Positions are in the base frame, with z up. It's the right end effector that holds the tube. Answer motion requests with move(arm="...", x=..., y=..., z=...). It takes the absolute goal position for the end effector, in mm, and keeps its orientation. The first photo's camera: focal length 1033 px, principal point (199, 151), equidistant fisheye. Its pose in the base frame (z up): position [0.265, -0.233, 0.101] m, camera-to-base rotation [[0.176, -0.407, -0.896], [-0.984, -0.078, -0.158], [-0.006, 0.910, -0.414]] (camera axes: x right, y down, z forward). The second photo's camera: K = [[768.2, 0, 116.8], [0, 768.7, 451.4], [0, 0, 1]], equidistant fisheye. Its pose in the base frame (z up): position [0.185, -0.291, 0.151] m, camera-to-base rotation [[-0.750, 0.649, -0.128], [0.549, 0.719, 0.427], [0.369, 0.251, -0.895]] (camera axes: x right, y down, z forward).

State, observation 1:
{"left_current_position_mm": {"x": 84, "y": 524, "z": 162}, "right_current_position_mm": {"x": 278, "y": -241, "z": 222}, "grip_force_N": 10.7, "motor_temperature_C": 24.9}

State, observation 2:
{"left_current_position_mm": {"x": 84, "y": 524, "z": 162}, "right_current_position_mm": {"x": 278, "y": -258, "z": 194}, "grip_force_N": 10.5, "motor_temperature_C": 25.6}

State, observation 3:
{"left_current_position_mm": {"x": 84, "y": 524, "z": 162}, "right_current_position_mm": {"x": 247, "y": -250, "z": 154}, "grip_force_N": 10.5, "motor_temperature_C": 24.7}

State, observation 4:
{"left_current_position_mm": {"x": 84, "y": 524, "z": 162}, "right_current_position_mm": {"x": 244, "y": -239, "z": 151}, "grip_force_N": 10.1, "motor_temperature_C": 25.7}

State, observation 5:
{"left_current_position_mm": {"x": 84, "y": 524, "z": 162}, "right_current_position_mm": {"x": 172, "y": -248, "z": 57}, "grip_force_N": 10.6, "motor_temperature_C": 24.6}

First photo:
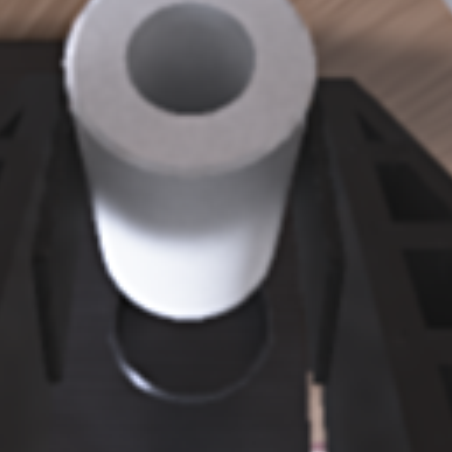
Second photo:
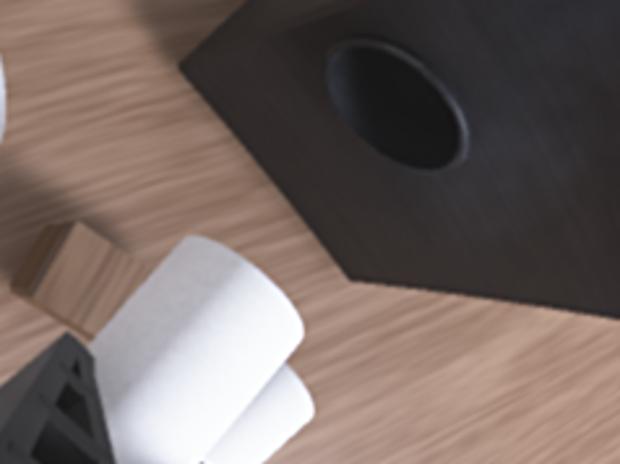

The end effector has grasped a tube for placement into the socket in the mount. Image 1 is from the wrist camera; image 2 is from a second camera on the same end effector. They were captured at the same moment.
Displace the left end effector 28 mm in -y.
move(arm="left", x=84, y=496, z=162)

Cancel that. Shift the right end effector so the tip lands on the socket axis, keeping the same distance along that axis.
move(arm="right", x=172, y=-249, z=57)
